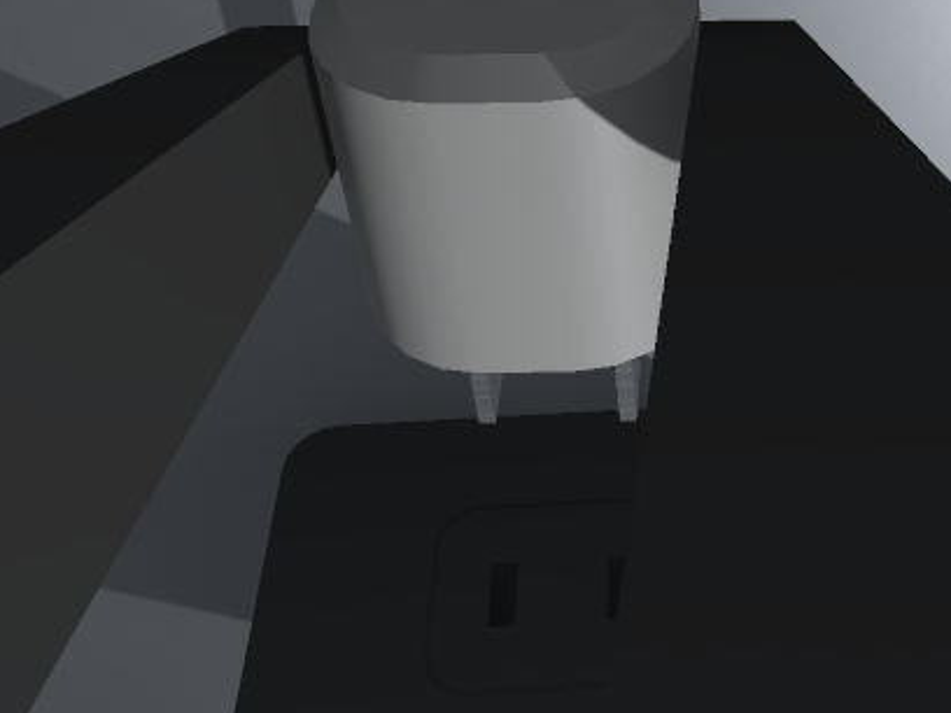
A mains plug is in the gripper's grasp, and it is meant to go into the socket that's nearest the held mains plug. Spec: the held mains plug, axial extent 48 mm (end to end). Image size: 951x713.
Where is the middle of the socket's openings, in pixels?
(562, 590)
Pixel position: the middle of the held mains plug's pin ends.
(561, 397)
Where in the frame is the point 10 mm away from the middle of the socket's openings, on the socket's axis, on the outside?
(554, 536)
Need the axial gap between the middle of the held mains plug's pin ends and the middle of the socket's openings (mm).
36
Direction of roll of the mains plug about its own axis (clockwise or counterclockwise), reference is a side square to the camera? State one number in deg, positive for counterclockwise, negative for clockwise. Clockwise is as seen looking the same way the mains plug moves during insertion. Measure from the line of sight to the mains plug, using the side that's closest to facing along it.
-10
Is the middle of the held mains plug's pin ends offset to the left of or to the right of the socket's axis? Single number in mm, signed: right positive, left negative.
+3
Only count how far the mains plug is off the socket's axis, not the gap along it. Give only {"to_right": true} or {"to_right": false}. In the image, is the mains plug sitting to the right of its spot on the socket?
{"to_right": true}
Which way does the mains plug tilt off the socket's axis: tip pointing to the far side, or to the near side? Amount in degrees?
1° to the near side
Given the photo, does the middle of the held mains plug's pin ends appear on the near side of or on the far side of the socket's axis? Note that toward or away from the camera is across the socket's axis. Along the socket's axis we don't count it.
near side
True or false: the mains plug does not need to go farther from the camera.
False
